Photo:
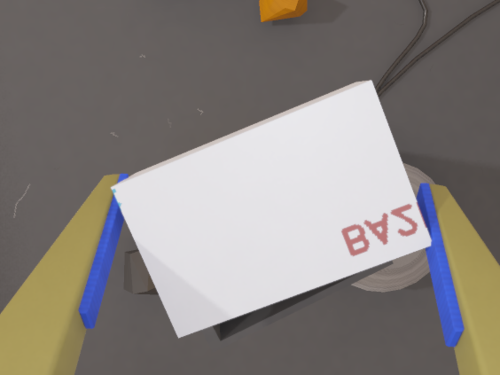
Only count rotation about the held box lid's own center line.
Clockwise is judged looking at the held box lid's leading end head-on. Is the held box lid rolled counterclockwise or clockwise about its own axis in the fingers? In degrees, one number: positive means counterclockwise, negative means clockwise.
-23.8
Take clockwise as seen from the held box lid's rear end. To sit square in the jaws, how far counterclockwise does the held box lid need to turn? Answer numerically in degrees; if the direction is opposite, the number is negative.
-23.8
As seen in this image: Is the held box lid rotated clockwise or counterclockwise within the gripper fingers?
counterclockwise
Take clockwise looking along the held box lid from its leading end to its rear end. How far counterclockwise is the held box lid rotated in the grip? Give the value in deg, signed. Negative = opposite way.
-23.8
